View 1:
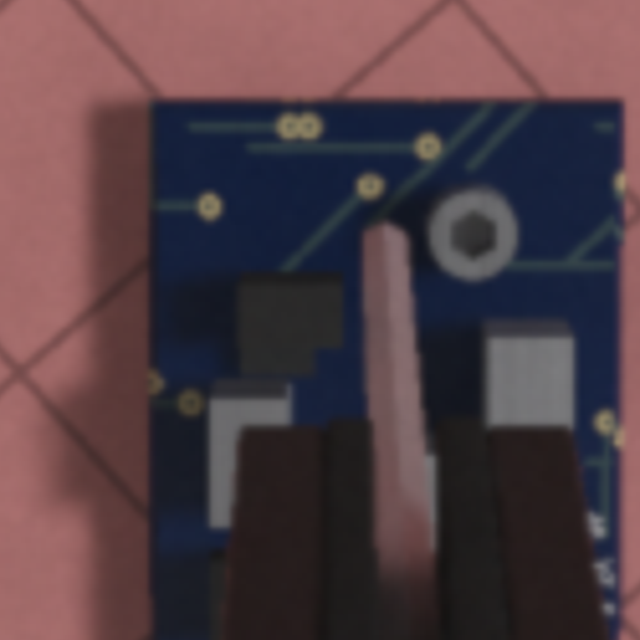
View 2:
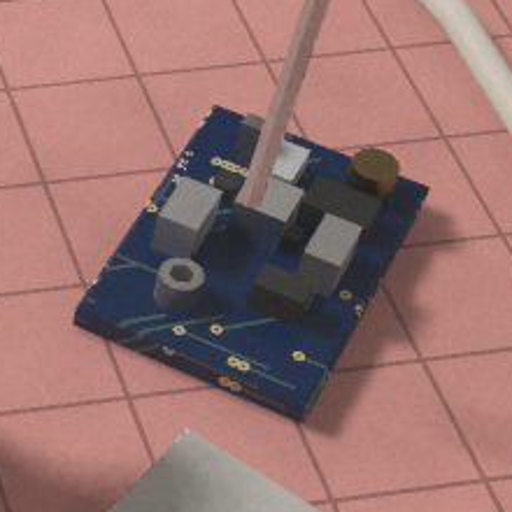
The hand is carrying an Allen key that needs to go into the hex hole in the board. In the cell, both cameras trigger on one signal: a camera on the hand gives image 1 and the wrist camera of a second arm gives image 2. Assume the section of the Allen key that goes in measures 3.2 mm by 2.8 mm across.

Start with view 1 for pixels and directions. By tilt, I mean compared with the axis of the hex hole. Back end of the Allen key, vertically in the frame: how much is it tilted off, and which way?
7°, down
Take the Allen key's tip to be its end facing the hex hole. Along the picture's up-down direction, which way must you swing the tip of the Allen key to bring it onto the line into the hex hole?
Downward
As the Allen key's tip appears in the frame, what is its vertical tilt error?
Tip tilted up
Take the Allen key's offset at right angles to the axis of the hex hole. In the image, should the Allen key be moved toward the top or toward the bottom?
Bottom
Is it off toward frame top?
Yes
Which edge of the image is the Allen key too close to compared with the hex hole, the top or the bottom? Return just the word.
top
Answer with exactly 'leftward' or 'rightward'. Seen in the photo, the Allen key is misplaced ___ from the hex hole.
leftward
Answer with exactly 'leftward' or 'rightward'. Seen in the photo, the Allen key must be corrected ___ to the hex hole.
rightward
